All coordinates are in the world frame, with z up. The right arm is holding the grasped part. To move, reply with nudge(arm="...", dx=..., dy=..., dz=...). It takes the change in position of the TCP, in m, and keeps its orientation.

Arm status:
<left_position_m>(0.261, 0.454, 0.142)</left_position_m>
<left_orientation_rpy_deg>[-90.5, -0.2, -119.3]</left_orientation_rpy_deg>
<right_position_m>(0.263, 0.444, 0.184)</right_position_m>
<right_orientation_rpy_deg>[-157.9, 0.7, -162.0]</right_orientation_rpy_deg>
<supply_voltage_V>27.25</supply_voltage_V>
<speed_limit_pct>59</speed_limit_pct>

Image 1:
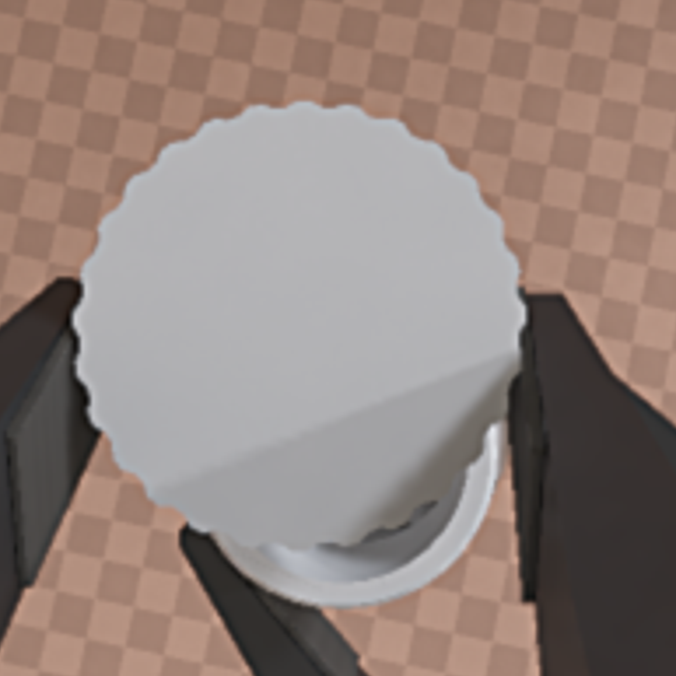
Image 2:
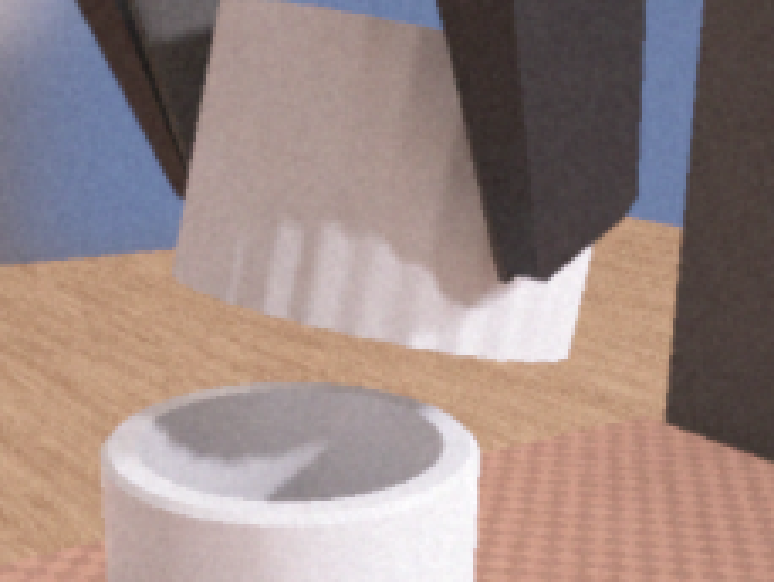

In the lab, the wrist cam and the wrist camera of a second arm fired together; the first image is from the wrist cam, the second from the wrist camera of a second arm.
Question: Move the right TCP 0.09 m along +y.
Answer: nudge(arm="right", dx=0.000, dy=0.090, dz=0.000)
